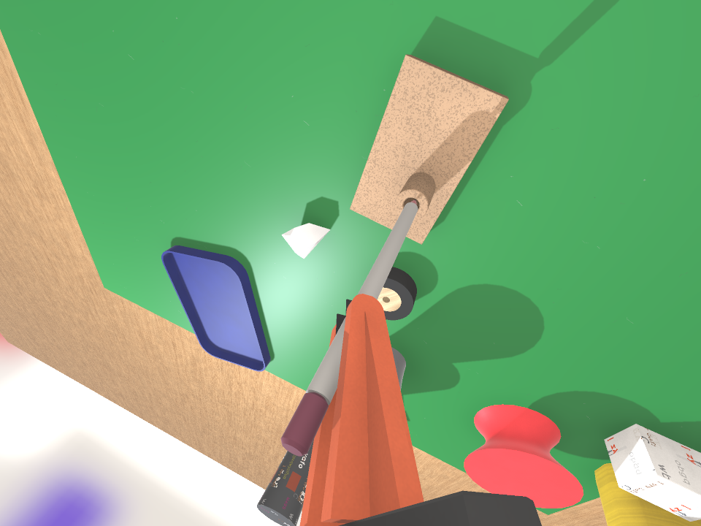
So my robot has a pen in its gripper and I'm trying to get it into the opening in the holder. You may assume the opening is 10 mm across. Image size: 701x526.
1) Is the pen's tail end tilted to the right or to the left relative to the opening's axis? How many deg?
0.2 degrees left

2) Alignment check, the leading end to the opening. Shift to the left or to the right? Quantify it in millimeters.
0.7 mm left

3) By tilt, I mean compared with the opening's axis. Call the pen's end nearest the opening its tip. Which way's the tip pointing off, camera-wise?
Toward the camera.

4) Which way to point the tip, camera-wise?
Away from the camera.

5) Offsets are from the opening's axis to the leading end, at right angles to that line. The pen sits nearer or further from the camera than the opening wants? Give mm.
Nearer, 4.7 mm.

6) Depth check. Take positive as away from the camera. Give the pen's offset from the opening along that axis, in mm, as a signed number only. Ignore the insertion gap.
-4.7
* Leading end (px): x=415, y=199
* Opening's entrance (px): x=411, y=205
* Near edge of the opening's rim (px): x=414, y=198
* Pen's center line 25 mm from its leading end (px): x=405, y=220
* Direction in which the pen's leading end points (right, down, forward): [0.37, -0.59, 0.72]
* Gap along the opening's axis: 0.6 mm
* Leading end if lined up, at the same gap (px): x=411, y=206
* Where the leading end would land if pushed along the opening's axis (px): x=415, y=199
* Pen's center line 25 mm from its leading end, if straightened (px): x=407, y=217
